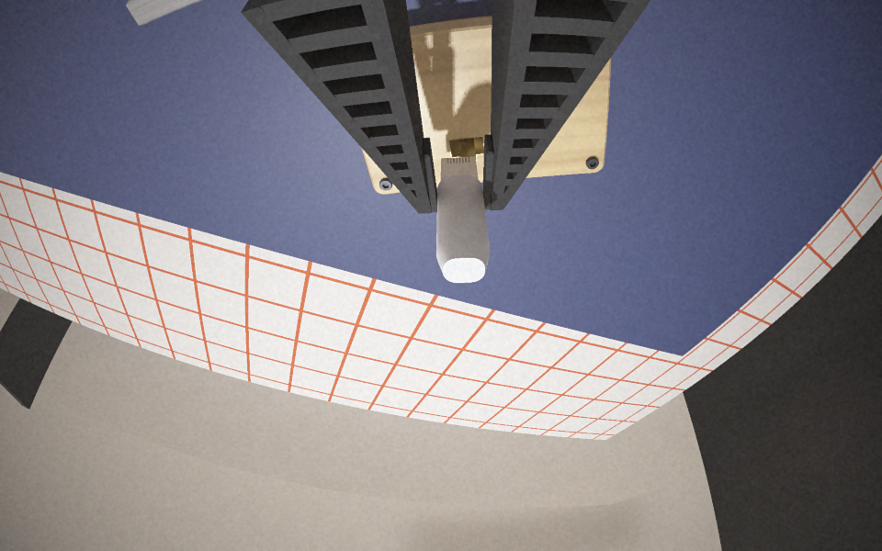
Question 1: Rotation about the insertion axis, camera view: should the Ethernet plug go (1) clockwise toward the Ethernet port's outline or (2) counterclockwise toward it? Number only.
2
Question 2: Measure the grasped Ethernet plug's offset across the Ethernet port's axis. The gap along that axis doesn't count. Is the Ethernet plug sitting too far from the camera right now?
Yes
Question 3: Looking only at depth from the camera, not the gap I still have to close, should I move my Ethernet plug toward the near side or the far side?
Toward the near side.
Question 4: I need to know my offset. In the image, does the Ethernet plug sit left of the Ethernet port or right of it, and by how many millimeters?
Left of it, 3 mm
